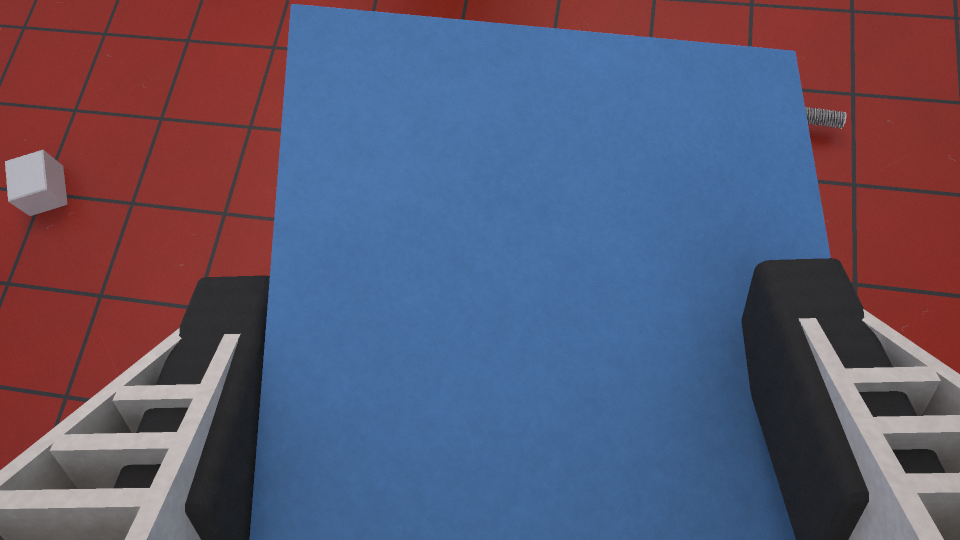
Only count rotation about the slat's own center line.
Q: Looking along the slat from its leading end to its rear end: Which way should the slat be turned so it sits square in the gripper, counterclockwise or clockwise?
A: clockwise

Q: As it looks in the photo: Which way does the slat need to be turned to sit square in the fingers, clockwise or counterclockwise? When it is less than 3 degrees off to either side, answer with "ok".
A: counterclockwise

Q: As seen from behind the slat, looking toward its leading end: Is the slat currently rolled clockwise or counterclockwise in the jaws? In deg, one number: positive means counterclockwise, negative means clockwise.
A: -12.5
